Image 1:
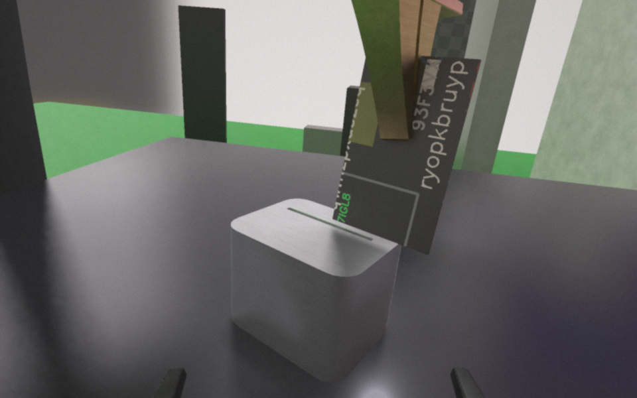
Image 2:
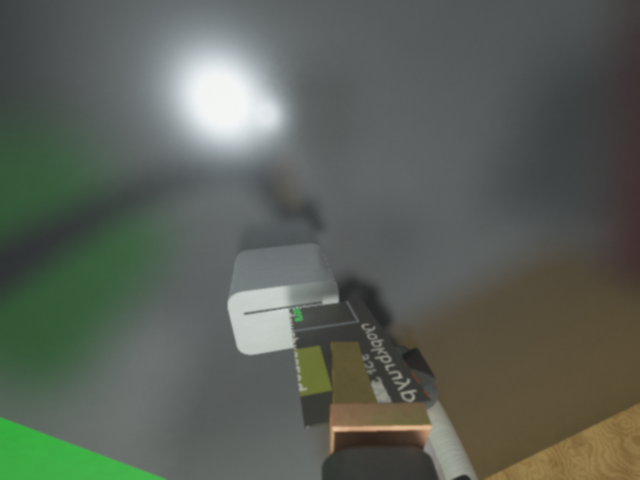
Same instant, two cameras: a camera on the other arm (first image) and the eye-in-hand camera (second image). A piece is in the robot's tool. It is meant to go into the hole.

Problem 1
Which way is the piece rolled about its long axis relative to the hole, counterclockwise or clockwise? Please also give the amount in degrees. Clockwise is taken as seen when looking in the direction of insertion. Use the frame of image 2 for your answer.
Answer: 1 deg clockwise
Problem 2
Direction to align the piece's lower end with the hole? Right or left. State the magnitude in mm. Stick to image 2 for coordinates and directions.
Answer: 29.7 mm left
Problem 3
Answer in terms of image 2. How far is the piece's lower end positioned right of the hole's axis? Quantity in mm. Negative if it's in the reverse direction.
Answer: +29.7
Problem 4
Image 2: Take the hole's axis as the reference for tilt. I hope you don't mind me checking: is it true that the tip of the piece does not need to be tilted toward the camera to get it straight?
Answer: No
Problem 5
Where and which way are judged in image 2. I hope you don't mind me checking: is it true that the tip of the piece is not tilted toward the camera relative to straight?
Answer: Yes
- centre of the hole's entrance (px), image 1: [326, 222]
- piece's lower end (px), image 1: [376, 235]
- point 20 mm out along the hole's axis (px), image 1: [330, 188]
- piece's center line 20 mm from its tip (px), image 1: [385, 197]
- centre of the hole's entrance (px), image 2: [284, 308]
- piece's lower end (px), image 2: [326, 304]
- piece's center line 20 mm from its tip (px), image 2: [332, 320]
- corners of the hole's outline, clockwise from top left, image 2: [243, 312], [322, 301], [322, 304], [244, 315]
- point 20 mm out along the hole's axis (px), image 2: [286, 329]
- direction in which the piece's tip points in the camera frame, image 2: [-0.19, -0.28, 0.94]
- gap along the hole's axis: 2.8 mm
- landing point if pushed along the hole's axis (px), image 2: [325, 301]
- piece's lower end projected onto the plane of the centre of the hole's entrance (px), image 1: [375, 240]
